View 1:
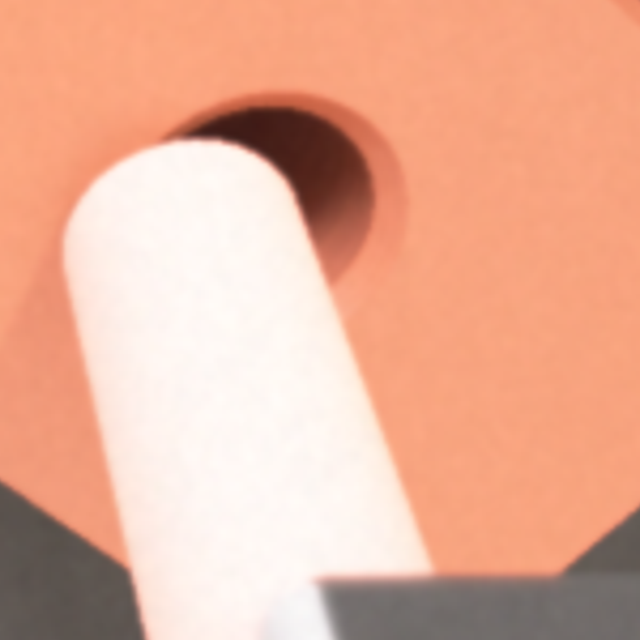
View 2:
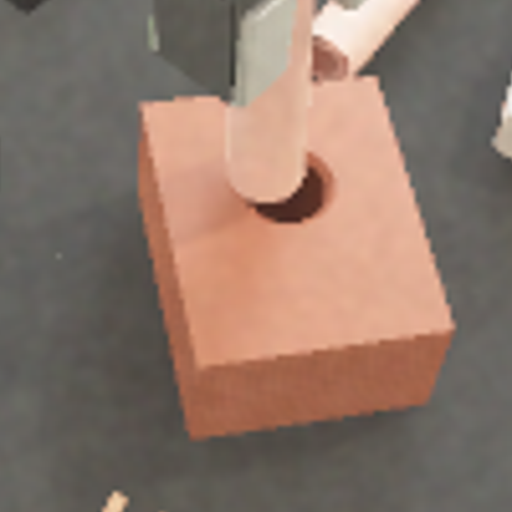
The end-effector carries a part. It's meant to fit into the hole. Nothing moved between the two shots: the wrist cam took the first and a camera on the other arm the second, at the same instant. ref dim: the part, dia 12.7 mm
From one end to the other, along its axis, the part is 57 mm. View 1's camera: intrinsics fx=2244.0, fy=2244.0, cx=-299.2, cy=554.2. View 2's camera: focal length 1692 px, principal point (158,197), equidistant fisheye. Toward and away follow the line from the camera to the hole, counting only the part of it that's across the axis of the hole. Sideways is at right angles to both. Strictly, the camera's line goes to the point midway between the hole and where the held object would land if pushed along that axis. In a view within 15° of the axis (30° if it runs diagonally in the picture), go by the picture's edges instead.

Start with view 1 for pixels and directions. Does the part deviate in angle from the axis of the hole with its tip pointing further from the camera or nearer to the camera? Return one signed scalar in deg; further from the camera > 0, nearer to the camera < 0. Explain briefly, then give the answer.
Tip at (180,243)
20 mm back along its center line: (249,477)
If it were straight, that would be at (254,437)
The difference has a component of 36.9 px further from the camera
At about 17.29 px/mm, that's 36.9 / 17.29 = 2.1 mm
Its rear end leans asin(2.1 / 20) = 6° that way, so its tip points nearer to the camera
So: -6
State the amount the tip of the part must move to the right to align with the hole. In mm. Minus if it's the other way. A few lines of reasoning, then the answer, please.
Tip at (180,243), hole at (259,228)
Gap along the axis ≈ 0.9 mm
Pushed straight in, it lands at (177,235)
Its miss has a component of 78.4 px to the left
Scale that way ≈ 18.89 px/mm
Offset = 78.4 / 18.89 = 4.2 mm
So: 4.2
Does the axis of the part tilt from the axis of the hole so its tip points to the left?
no
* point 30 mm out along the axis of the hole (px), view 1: (399,538)
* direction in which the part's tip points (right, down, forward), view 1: [-0.01, -0.66, 0.75]
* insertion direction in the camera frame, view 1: [0.00, -0.57, 0.82]
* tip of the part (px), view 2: (265,168)
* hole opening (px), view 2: (287,185)
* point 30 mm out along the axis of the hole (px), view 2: (305,73)
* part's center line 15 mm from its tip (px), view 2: (266,122)
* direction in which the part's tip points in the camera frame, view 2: [0.04, 0.48, 0.88]
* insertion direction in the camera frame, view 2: [-0.03, 0.56, 0.83]
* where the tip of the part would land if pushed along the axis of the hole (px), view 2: (265,172)
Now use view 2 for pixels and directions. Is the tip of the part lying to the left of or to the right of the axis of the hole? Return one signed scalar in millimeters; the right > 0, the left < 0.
-4.0
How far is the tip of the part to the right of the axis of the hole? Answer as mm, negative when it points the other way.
-4.0
